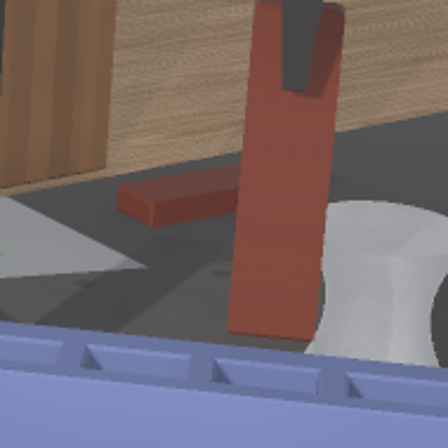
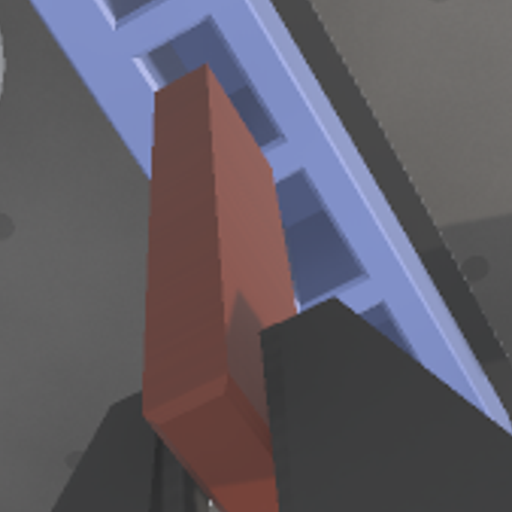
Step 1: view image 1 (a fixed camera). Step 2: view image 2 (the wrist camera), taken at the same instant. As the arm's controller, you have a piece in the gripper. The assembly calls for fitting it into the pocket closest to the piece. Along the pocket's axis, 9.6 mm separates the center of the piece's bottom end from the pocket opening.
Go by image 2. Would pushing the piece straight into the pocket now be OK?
Yes. It's lined up and straight, so push it straight in.
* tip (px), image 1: [270, 332]
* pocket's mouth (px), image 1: [267, 375]
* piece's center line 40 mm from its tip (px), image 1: [287, 147]
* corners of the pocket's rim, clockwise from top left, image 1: [217, 359], [318, 370], [318, 392], [215, 380]
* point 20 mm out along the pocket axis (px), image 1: [275, 285]
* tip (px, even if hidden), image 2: [214, 127]
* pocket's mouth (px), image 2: [211, 100]
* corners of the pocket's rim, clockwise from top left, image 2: [139, 59], [208, 20], [280, 139], [214, 175]
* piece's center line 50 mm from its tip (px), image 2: [230, 339]
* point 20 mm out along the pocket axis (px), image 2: [215, 160]
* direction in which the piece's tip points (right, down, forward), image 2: [-0.05, -0.38, 0.92]
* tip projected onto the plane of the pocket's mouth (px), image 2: [212, 100]
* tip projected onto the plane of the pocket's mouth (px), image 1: [266, 375]
